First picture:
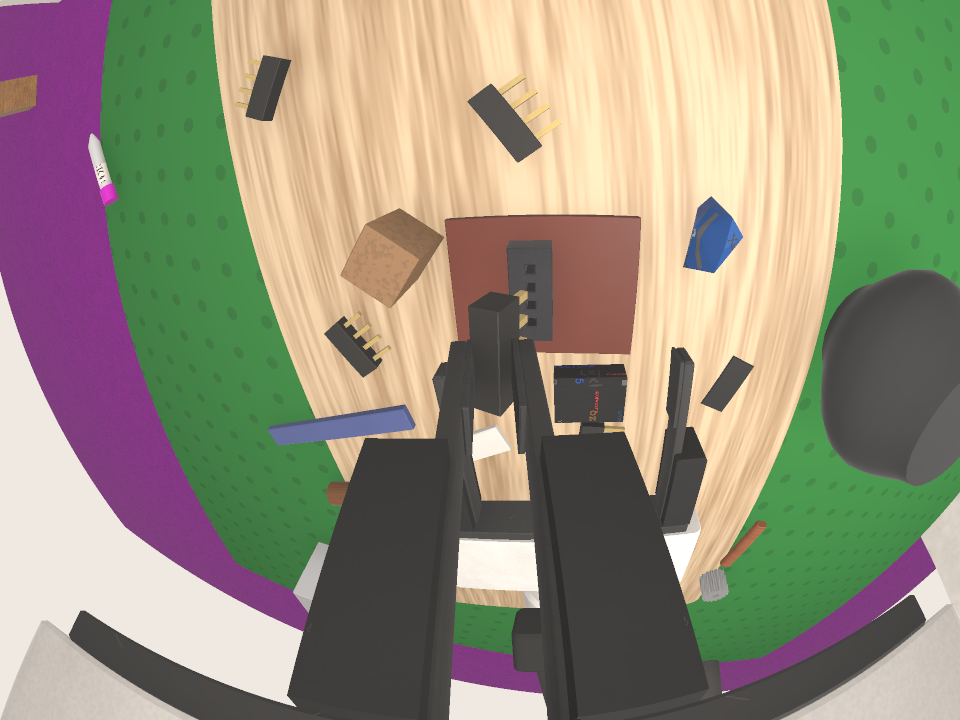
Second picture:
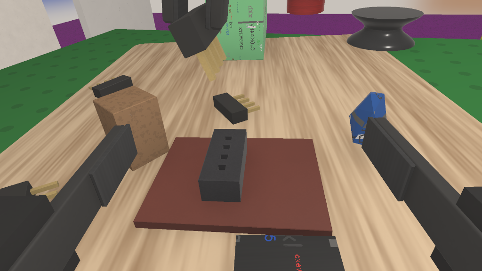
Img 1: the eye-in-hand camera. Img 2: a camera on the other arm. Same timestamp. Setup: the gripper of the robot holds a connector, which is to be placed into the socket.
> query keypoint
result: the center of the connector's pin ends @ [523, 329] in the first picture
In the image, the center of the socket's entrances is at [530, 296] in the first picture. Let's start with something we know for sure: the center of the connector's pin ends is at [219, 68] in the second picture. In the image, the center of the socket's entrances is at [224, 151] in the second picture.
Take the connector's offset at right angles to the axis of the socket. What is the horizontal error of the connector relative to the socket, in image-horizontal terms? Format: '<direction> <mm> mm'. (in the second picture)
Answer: right 1.0 mm
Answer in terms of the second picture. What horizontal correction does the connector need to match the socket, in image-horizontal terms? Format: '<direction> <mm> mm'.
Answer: left 1.0 mm
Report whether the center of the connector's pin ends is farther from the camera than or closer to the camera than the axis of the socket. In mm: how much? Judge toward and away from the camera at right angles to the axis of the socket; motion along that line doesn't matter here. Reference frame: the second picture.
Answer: farther, 4.7 mm
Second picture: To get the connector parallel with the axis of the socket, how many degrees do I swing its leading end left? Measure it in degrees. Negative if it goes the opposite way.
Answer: 21
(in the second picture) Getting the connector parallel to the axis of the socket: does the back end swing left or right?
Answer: right
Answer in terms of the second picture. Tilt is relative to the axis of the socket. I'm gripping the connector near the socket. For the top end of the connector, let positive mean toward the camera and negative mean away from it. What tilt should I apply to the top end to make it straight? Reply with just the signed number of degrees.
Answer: 5
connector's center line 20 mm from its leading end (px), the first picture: [493, 357]
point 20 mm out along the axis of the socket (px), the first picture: [527, 316]
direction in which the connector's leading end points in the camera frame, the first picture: [0.52, -0.46, 0.72]
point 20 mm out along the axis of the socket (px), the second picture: [221, 116]
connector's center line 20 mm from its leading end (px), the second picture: [197, 23]
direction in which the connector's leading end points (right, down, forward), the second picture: [0.41, 0.78, 0.47]
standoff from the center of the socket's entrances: 41.1 mm
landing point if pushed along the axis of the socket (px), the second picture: [226, 145]
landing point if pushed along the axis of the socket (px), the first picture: [530, 286]
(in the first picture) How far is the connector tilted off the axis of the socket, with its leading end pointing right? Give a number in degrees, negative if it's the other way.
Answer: 21
